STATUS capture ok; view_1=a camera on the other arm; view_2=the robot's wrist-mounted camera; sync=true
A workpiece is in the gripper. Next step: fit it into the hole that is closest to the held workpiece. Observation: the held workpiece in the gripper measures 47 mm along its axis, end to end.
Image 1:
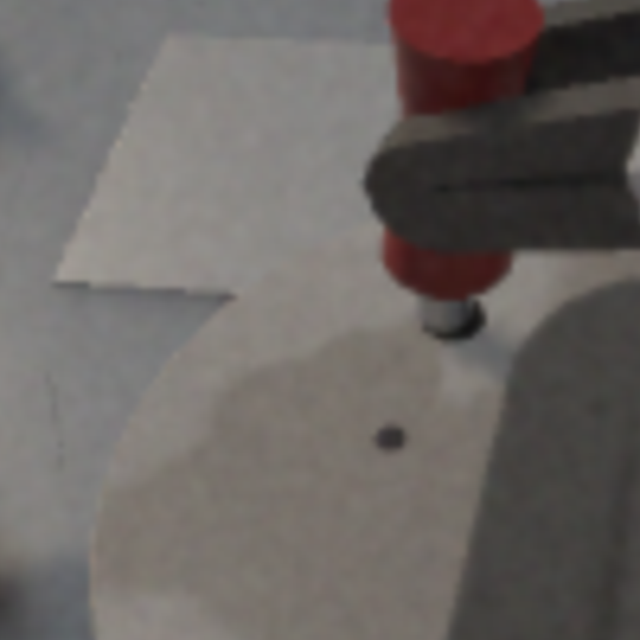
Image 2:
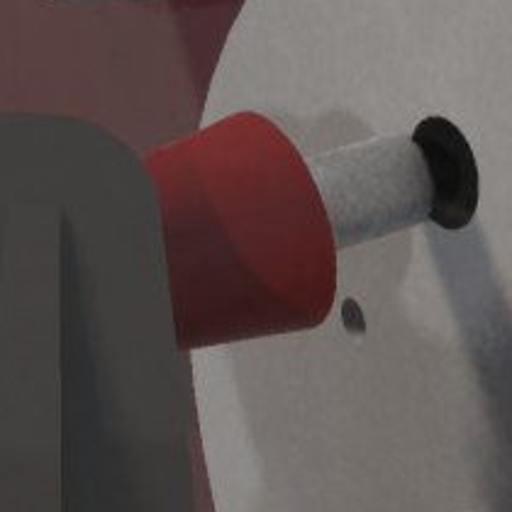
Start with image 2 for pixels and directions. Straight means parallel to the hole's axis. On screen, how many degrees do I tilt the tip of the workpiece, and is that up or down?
6°, down
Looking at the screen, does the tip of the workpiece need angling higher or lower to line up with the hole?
Lower
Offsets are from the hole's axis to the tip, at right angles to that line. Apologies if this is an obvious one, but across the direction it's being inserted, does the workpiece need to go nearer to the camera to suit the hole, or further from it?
nearer
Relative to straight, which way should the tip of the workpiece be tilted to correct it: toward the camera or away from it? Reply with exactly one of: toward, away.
toward
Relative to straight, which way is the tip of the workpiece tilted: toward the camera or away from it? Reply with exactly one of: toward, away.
away
